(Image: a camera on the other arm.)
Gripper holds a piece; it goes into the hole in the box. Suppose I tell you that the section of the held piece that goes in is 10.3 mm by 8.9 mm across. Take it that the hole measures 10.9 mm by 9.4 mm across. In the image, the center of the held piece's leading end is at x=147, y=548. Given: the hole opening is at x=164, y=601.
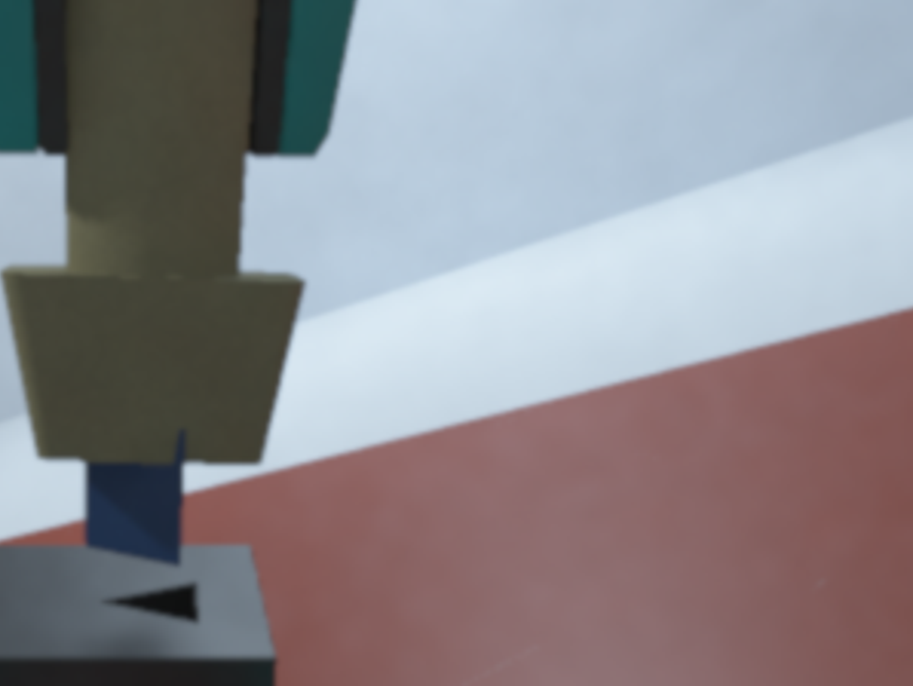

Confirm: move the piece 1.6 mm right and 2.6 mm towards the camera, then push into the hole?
No. That move goes the wrong way. Move the piece 1.6 mm right and 2.6 mm away from the camera. Then guide it straight in.

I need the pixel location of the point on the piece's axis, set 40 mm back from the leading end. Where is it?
x=158, y=43

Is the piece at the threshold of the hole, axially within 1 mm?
No

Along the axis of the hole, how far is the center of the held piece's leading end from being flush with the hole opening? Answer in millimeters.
6.4 mm

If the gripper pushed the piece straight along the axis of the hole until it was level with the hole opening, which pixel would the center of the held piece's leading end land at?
x=148, y=611

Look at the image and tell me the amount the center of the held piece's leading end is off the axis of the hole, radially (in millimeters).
3.1 mm
